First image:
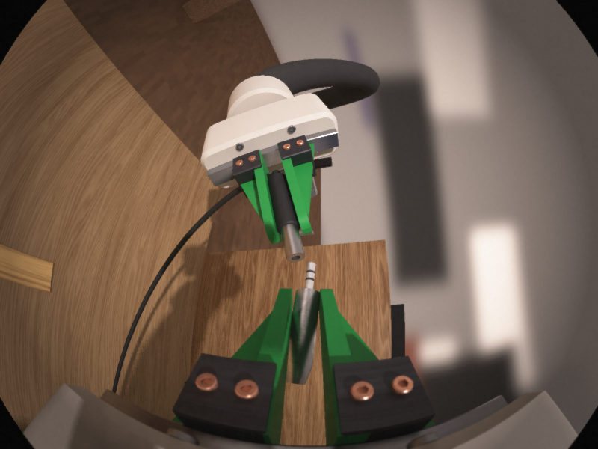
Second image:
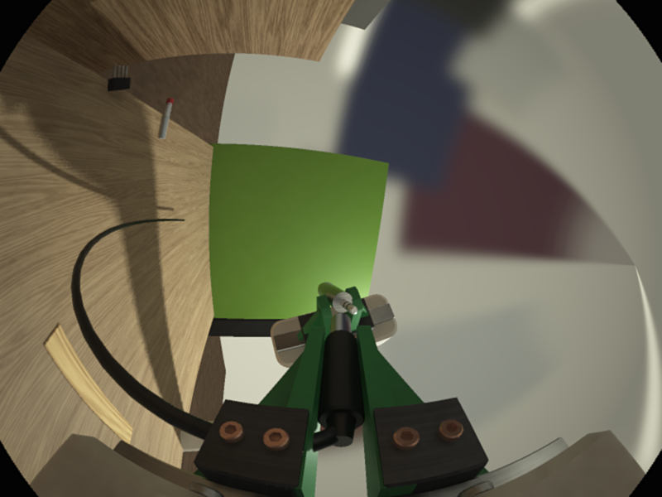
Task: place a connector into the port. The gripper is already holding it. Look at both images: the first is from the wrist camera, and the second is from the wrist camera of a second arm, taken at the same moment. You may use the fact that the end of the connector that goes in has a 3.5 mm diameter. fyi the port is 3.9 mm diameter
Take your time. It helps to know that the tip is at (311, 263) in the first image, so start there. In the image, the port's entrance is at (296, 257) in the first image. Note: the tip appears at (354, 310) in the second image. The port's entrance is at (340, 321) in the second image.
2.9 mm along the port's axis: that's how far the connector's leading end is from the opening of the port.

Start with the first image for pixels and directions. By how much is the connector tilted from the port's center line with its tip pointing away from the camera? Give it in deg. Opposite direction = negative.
8
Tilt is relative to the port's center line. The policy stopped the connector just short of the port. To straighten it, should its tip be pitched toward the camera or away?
Its tip should be pitched toward the camera.
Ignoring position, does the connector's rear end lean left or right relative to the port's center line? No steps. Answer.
Left
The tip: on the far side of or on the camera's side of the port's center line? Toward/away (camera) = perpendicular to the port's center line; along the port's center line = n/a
Far side
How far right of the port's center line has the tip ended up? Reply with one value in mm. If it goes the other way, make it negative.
6
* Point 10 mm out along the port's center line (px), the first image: (301, 279)
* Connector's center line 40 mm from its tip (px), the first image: (299, 357)
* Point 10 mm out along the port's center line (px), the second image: (340, 311)
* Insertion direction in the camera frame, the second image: [-0.02, 0.23, -0.97]
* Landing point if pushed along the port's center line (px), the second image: (354, 313)
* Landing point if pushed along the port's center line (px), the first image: (310, 257)
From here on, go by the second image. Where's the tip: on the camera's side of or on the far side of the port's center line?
Camera's side
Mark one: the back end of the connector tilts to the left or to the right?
left
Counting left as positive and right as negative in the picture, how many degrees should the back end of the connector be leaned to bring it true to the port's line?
-19°
